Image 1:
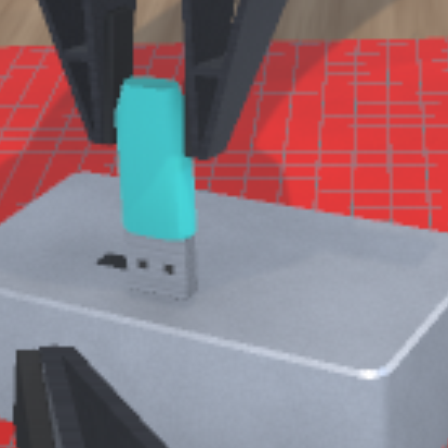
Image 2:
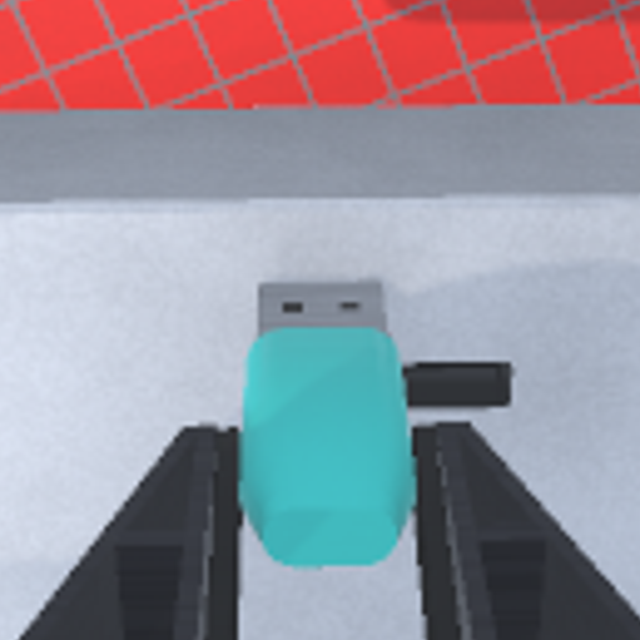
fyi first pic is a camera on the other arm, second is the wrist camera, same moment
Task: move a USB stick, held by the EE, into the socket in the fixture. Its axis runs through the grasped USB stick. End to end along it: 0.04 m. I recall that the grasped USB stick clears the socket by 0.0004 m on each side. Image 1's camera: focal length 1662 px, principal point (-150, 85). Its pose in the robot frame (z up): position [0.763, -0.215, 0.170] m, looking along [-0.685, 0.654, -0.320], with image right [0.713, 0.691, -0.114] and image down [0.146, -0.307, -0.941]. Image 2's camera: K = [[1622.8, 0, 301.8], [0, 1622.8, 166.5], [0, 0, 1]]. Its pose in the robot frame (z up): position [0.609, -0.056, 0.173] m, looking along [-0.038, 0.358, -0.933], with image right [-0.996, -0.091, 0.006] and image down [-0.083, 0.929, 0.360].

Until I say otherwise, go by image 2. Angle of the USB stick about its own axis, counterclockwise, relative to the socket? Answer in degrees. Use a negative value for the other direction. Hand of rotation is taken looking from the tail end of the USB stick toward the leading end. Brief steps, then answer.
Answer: Across its leading end, its midline runs from (259, 303) to (382, 300)
Matched to the socket, that would run from (259, 302) to (382, 301)
So it's rolled about 0°
=> 0

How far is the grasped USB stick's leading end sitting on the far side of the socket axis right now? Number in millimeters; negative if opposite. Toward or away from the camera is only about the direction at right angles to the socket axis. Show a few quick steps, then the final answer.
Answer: Image 2: leading end at (320, 302), socket at (449, 385)
Image 1: leading end at (163, 290), socket at (129, 264)
Let g be the gap along the axis, d the offset away from image 2's camera, and s the offset to the right in image 2
s ≈ -11.7 mm
In image 2 it looks -10.1 mm out along the axis: 0.49 g + 0.87 d + 0.06 s = -10.1
In image 1 it looks -5.0 mm out along the axis: 0.9 g + 0.39 d + 0.18 s = -5.0
Solving: g = 1.9 mm, d = -11.9 mm
=> -11.9
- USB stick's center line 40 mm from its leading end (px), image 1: (150, 83)
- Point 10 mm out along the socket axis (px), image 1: (126, 216)
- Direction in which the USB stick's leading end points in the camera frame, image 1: [0.11, 0.94, 0.32]
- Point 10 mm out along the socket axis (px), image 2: (458, 436)
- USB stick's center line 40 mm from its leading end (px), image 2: (329, 536)
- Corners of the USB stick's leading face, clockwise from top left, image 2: (258, 282), (382, 280), (382, 321), (260, 323)
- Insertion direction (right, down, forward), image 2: [-0.01, -0.36, 0.93]
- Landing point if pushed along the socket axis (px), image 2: (320, 293)
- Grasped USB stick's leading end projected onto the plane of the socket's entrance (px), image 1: (163, 299)

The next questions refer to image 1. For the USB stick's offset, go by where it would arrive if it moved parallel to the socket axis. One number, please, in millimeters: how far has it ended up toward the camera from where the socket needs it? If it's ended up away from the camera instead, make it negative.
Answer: +15.6 mm

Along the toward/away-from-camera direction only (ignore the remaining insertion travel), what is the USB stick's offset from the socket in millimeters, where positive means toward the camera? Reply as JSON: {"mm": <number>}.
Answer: {"mm": 15.6}
